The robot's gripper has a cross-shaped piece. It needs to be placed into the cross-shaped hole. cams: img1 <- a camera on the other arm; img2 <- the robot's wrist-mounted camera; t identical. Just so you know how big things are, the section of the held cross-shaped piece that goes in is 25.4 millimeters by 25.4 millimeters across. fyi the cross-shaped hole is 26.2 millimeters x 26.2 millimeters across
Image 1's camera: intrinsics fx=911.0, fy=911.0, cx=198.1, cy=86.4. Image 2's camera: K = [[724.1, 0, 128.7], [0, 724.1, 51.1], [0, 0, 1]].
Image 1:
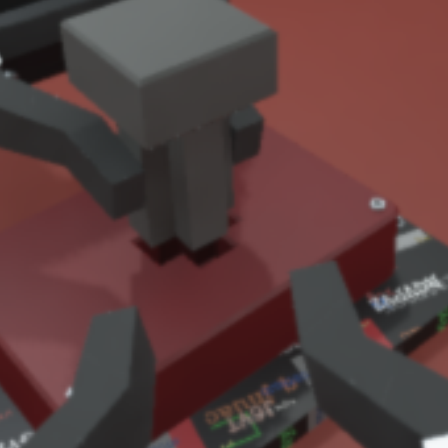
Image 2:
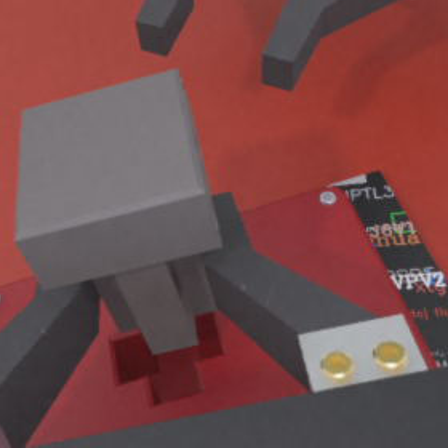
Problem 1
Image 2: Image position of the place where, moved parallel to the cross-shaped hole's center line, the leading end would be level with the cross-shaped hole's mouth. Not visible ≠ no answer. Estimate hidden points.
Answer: [178, 323]
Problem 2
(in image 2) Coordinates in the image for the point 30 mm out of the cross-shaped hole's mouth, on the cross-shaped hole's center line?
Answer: [133, 274]
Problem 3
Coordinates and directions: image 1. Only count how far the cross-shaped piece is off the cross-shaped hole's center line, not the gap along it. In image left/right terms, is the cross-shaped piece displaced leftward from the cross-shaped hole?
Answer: Yes
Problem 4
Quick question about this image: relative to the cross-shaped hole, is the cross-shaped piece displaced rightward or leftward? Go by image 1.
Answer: It's displaced leftward.
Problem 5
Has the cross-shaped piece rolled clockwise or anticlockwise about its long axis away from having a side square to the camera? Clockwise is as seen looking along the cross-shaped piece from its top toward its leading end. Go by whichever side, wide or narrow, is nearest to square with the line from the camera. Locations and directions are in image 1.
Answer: Anticlockwise
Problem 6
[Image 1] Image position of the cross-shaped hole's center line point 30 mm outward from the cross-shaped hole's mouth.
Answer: [179, 138]
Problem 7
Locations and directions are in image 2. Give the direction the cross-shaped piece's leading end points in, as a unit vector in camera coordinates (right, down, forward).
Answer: [0.27, 0.76, 0.59]
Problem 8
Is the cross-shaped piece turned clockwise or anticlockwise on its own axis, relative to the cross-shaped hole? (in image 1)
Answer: Clockwise
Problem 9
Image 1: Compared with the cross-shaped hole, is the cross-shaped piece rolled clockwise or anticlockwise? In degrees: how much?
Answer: 4.0° clockwise
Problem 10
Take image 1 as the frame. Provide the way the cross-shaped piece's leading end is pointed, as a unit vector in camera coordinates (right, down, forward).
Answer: [0.06, 0.85, 0.53]
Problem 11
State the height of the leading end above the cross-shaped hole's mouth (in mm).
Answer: 8.9
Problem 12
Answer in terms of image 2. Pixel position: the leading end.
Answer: [169, 303]
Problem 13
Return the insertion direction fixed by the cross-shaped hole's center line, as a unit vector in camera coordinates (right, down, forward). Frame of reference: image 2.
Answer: [0.27, 0.76, 0.59]
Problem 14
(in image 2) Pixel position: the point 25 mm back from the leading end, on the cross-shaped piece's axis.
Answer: [143, 241]
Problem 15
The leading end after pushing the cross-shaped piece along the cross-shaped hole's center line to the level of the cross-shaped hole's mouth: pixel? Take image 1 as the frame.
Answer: [184, 245]
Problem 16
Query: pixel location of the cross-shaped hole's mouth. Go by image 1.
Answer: [186, 230]
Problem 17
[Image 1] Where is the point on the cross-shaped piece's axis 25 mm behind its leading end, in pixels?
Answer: [175, 139]
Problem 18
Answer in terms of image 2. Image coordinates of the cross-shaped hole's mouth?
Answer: [165, 344]
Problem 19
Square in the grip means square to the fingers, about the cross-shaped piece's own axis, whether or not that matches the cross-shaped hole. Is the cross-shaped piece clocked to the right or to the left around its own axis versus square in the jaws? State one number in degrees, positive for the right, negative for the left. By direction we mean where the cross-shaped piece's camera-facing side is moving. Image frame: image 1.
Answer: +1.2
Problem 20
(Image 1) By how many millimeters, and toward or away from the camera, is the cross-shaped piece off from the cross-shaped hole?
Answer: 6.1 mm toward the camera.
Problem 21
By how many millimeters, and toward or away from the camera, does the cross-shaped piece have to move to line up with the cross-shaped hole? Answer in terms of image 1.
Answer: 6.1 mm away from the camera.
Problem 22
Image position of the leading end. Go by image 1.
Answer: [182, 219]
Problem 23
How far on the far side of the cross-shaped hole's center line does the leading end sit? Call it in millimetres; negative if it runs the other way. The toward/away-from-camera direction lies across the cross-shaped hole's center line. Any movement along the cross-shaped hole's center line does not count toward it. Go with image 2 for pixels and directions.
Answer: +3.7
